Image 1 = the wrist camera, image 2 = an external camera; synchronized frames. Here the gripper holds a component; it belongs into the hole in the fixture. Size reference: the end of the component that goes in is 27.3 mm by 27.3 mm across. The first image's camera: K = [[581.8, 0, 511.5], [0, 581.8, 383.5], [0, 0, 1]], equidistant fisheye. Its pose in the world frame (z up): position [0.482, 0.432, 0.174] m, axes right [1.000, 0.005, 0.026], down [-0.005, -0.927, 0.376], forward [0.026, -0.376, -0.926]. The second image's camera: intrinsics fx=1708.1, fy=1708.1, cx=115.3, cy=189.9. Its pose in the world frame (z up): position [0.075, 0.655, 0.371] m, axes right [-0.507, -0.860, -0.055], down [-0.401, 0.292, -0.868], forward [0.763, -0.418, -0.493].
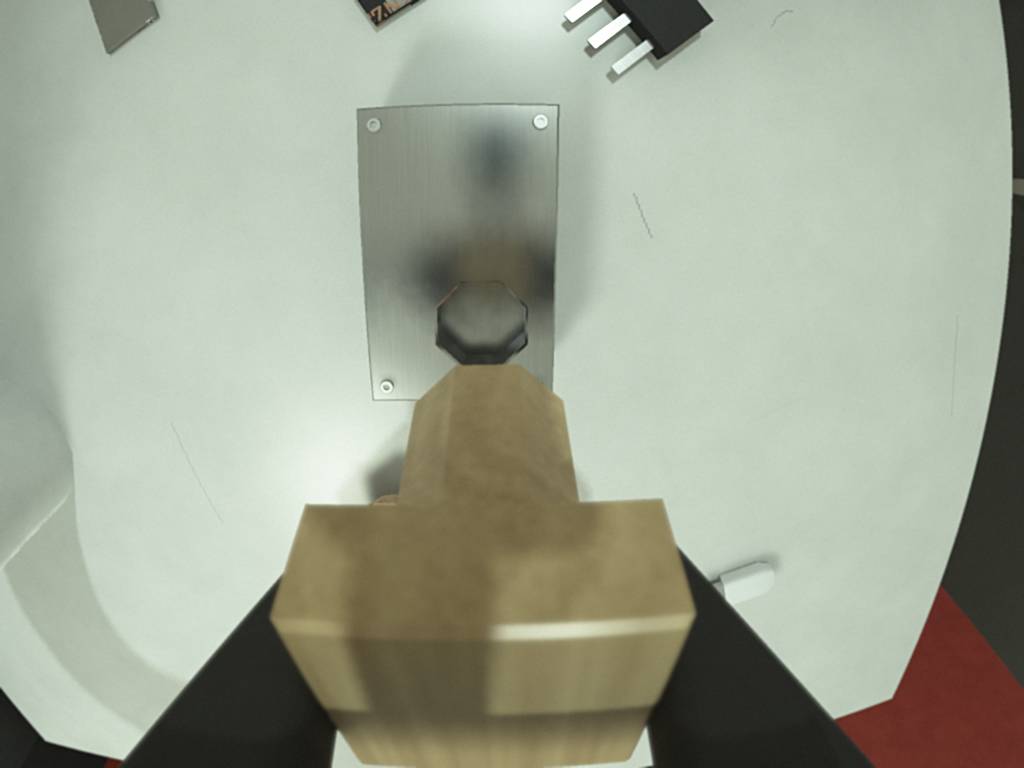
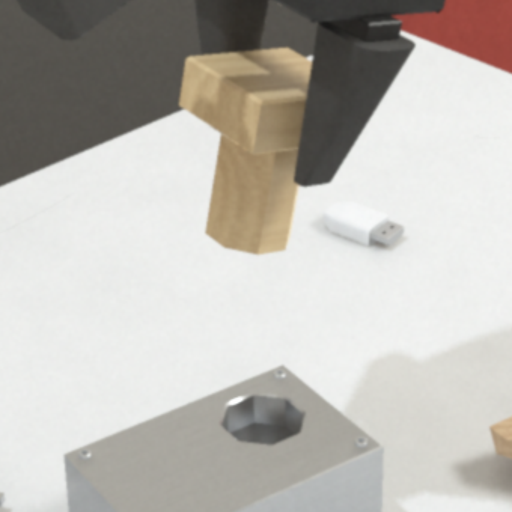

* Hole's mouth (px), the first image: (481, 326)
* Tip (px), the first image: (489, 426)
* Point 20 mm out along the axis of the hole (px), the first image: (479, 346)
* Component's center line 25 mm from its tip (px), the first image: (488, 524)
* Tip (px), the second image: (247, 235)
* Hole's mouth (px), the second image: (262, 418)
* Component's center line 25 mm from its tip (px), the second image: (259, 166)
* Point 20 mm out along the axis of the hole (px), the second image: (261, 372)
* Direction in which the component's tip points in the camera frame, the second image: [-0.12, 0.91, 0.40]
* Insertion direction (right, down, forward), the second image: [0.06, 0.87, 0.49]
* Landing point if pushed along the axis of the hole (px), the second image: (251, 415)
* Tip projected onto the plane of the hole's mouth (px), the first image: (492, 318)
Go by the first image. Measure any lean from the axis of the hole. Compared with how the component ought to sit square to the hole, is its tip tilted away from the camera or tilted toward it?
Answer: Toward it
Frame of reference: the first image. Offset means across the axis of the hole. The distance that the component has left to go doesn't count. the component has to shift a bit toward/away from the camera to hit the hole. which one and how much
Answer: away, 2.7 mm
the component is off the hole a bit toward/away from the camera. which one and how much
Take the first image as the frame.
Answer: toward, 2.7 mm
